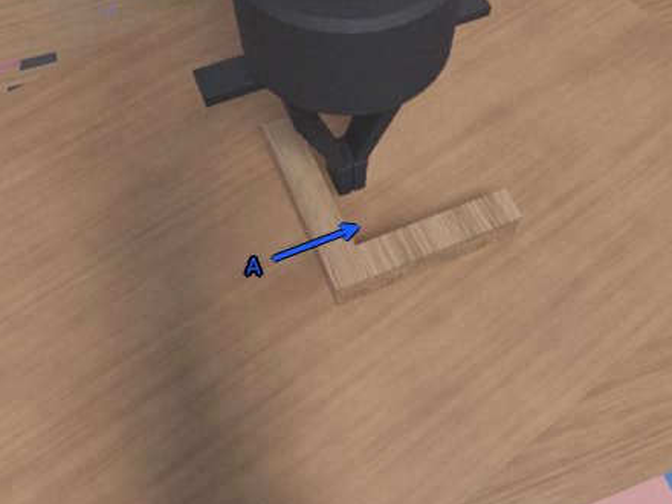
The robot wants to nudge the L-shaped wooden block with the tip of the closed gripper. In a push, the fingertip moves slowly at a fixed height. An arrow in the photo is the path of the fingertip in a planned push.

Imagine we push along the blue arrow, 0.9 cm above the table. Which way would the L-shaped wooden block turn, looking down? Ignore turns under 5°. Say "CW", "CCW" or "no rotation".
no rotation

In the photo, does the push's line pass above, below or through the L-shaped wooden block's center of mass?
Through it

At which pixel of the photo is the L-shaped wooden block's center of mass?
[367, 221]

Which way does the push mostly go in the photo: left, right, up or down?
right

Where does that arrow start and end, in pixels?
From [274, 258] to [355, 227]
